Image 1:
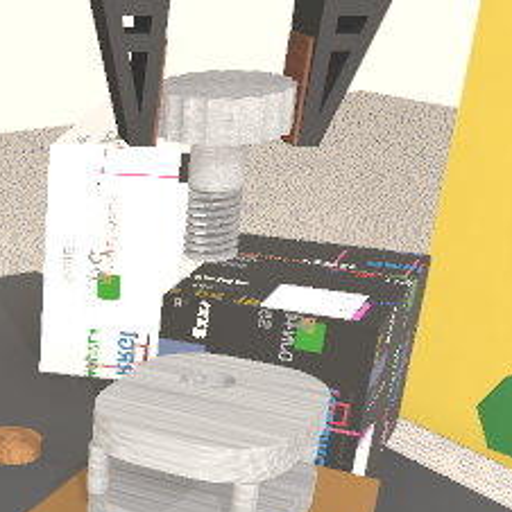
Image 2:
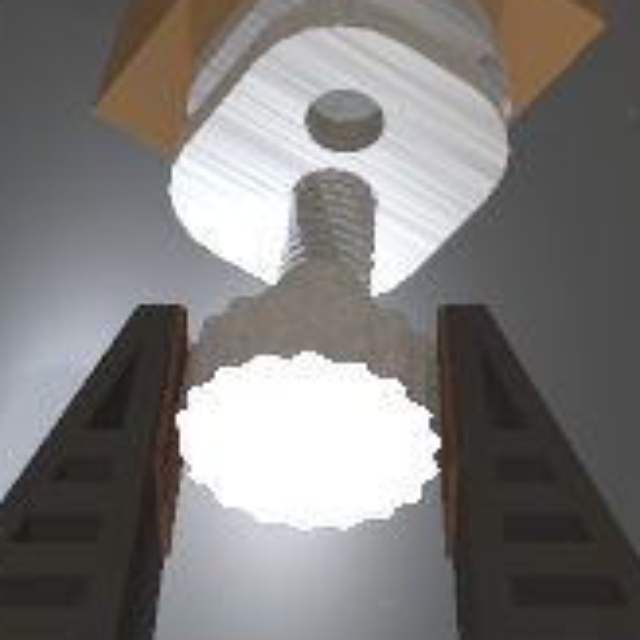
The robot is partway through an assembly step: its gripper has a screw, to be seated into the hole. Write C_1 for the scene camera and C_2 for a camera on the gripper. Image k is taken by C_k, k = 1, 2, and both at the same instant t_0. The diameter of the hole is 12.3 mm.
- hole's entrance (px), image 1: (207, 379)
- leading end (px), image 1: (210, 254)
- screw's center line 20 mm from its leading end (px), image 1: (217, 164)
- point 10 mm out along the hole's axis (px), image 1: (212, 338)
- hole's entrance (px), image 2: (344, 121)
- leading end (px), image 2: (334, 199)
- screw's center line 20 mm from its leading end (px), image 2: (320, 321)
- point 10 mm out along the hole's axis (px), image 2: (342, 164)
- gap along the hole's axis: 26.8 mm
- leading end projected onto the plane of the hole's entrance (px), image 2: (340, 77)
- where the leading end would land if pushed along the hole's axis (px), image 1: (197, 366)
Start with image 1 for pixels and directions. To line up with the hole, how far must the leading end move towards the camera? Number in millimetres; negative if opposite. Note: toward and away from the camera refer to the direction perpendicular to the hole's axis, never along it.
7.8
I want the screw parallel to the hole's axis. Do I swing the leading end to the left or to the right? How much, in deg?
2° left
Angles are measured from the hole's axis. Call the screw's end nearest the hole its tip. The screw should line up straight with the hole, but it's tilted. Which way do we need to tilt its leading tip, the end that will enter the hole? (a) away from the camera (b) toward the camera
b
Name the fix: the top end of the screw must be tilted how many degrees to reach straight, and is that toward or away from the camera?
3 degrees away from the camera
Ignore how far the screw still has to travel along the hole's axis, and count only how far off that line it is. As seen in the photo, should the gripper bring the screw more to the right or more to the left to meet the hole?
It should bring it more to the right.
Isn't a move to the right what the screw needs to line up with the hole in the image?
Yes
